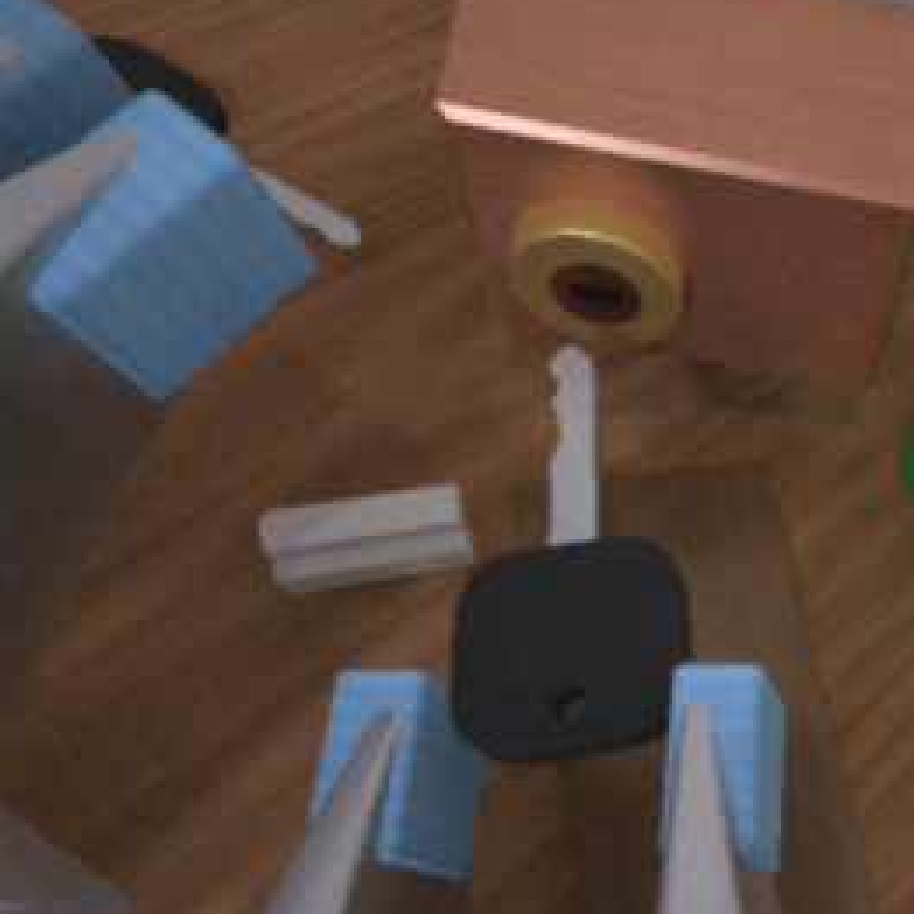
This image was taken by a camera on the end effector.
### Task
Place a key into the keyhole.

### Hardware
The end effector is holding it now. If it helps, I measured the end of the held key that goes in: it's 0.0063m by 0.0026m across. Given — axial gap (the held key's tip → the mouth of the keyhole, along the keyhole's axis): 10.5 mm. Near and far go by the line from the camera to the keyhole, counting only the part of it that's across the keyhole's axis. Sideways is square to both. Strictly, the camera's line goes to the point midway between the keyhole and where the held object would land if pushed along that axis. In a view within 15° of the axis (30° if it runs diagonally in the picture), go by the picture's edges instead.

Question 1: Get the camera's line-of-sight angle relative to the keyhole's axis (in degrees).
51 degrees
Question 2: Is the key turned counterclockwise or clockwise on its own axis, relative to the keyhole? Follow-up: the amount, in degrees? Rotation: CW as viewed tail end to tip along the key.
Can't tell exactly from this view: somewhere between 8 degrees counterclockwise and 36 degrees counterclockwise. A closer look or another angle would help.
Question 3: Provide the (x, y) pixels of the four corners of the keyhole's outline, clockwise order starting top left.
(569, 282), (621, 290), (623, 306), (571, 298)
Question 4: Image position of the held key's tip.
(572, 353)
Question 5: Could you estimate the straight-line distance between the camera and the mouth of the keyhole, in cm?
15.2 cm
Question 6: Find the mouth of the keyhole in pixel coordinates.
(596, 294)
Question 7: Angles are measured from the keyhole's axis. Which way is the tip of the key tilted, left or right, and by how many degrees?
Left, 6 degrees
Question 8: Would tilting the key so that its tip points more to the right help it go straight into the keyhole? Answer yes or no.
yes
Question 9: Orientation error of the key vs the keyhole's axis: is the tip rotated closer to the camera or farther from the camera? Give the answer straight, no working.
farther
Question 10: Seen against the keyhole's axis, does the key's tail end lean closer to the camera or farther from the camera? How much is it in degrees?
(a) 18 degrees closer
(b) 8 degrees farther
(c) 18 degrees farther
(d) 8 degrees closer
d
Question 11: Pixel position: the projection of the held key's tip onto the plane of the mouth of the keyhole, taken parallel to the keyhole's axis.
(580, 291)
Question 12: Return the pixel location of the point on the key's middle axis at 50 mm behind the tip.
(574, 682)
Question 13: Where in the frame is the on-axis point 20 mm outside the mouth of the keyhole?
(581, 415)
